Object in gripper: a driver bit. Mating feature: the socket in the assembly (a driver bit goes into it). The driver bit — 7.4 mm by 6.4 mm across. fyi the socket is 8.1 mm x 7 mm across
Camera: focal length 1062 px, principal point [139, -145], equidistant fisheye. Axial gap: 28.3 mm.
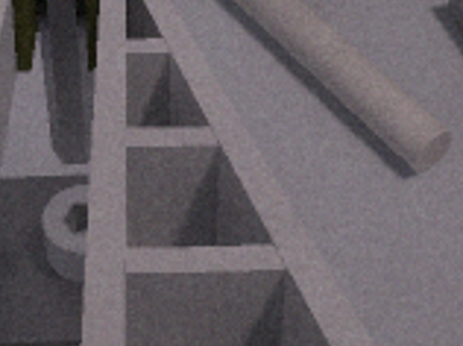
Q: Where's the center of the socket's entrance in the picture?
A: [85, 218]
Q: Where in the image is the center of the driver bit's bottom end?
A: [76, 149]
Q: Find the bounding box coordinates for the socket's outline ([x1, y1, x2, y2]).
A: [63, 202, 107, 234]
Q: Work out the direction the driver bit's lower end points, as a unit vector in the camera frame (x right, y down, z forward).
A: [0.02, 0.82, 0.57]
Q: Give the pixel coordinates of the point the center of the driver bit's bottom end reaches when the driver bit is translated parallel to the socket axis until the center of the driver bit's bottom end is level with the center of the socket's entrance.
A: [86, 251]
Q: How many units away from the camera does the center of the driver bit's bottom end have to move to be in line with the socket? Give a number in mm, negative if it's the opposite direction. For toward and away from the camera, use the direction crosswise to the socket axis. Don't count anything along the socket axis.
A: 7.3
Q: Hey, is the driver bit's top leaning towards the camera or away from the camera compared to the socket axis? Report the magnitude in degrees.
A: 0°
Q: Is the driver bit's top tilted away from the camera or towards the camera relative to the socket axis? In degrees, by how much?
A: 0°
